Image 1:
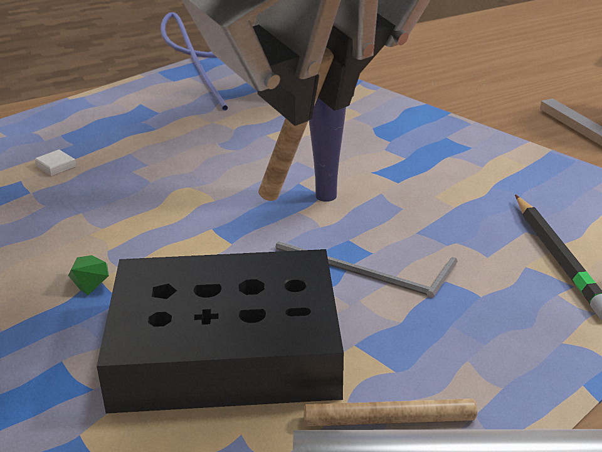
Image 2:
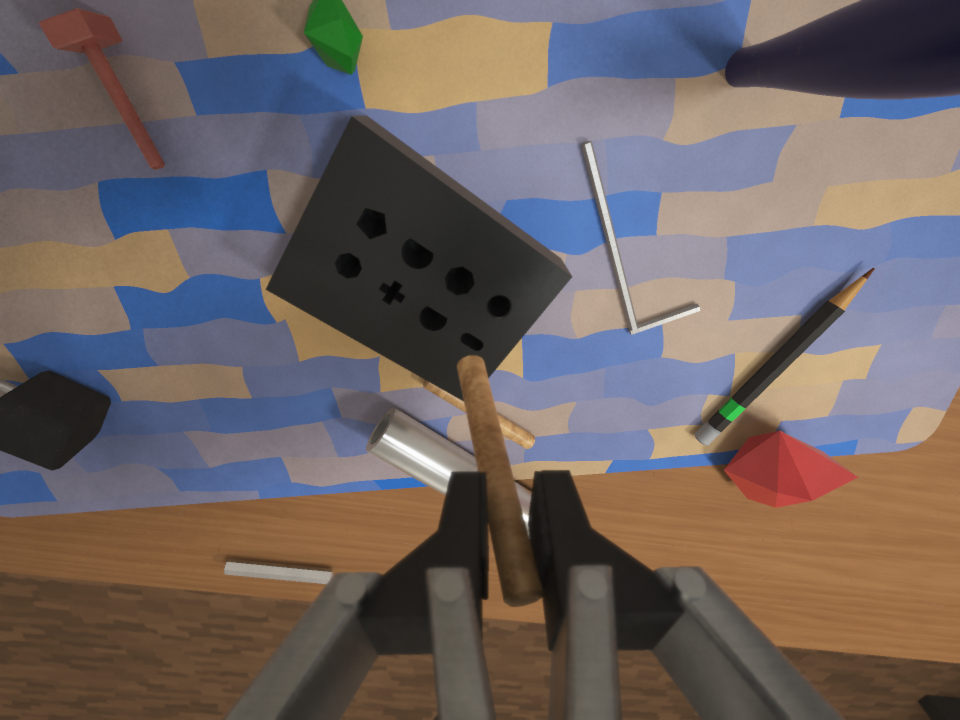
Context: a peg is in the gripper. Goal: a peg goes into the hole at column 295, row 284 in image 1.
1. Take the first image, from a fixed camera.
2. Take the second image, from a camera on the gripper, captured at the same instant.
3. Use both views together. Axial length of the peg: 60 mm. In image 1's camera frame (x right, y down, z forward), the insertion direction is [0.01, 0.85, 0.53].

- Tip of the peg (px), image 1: [267, 195]
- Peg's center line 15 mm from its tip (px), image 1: [280, 162]
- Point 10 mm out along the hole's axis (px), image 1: [294, 263]
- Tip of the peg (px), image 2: [470, 362]
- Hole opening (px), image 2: [498, 307]
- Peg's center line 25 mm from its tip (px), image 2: [487, 440]
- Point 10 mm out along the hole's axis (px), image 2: [500, 318]
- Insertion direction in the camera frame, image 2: [-0.02, -0.49, 0.87]
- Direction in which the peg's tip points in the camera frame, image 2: [-0.18, -0.73, 0.66]
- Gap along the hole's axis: 43.4 mm
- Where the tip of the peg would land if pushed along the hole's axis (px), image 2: [469, 303]
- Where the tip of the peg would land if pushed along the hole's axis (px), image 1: [271, 293]
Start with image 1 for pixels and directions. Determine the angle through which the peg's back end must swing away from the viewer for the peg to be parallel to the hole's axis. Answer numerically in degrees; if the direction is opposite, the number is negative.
+9
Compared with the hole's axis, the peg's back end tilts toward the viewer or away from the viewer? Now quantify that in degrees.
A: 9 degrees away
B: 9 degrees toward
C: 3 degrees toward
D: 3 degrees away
B
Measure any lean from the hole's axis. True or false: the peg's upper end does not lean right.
false
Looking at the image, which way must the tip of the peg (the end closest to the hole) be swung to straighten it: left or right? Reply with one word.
right
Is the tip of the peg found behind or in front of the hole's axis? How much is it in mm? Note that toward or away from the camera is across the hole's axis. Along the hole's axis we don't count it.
In front, 5.0 mm
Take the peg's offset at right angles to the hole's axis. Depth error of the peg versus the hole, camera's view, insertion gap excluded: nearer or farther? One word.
nearer
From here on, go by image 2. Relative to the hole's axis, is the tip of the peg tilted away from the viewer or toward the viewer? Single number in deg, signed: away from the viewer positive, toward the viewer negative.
-19
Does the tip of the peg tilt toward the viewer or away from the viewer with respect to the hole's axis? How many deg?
Toward, 19 degrees
